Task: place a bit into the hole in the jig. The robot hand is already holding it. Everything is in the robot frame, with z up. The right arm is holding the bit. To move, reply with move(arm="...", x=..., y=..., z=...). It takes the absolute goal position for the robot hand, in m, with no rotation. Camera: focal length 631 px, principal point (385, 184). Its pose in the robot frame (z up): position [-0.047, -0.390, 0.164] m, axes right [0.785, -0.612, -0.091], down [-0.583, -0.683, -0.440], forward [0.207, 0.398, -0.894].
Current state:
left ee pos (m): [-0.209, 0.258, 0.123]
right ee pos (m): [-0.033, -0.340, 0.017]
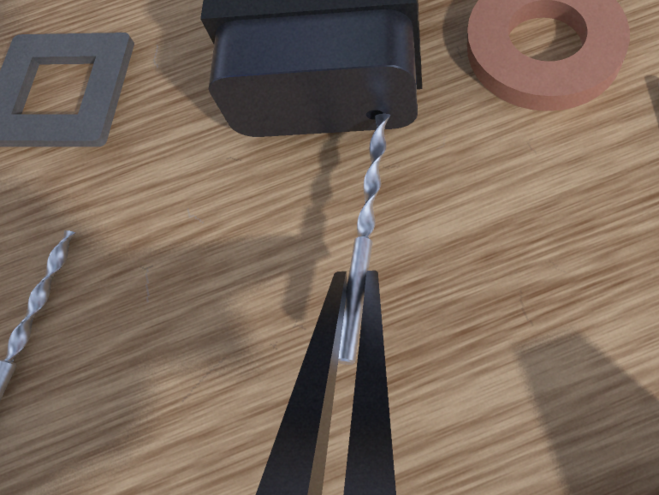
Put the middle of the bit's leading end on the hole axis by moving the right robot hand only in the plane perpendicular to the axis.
move(arm="right", x=-0.035, y=-0.339, z=0.017)
